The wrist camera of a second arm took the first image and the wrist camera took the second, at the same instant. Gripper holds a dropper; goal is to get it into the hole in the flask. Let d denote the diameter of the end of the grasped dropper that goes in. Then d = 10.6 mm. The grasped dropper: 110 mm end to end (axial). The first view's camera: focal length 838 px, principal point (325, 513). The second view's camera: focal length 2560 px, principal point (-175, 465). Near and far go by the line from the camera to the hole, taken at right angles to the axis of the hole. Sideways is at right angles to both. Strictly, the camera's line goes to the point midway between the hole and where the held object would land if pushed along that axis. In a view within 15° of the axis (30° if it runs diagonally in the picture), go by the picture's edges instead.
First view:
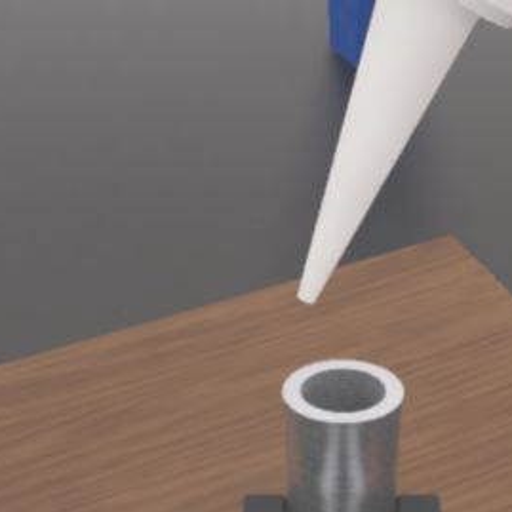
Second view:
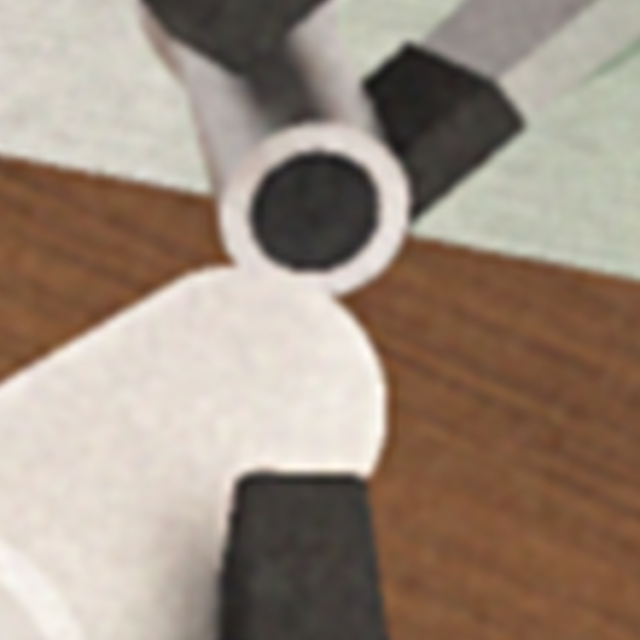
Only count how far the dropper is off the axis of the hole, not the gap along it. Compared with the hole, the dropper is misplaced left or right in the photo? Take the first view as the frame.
Left
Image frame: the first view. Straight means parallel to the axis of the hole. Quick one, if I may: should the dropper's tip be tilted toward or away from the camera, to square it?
Away
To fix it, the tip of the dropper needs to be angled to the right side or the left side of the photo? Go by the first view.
It needs to be angled to the right side.
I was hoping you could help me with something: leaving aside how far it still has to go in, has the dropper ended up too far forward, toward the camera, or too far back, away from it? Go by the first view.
back
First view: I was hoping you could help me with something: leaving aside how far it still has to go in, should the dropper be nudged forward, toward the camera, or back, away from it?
forward
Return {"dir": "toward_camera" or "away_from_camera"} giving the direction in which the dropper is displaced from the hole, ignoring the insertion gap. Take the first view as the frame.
{"dir": "away_from_camera"}
